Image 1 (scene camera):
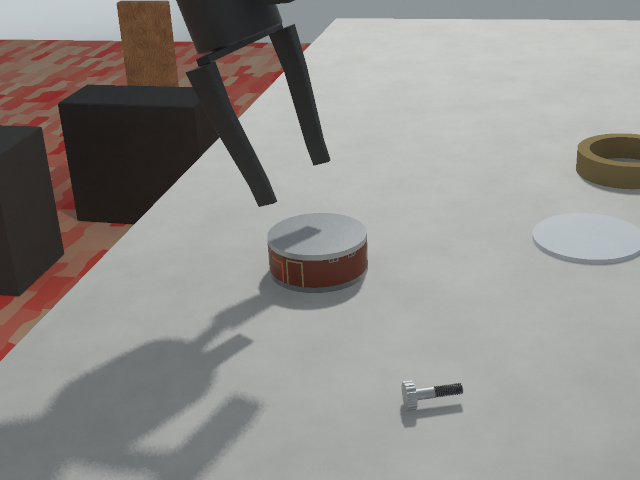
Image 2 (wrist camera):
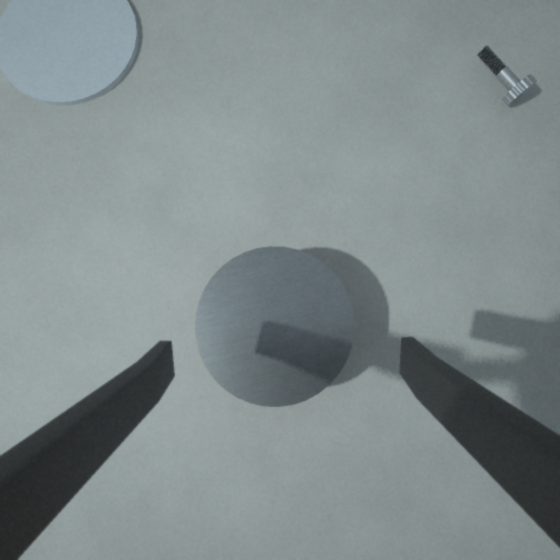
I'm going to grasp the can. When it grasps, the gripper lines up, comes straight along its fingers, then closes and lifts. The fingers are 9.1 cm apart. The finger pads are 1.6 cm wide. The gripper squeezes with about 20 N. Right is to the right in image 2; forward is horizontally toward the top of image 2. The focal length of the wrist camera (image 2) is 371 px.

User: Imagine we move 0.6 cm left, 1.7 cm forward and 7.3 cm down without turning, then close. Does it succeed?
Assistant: Yes
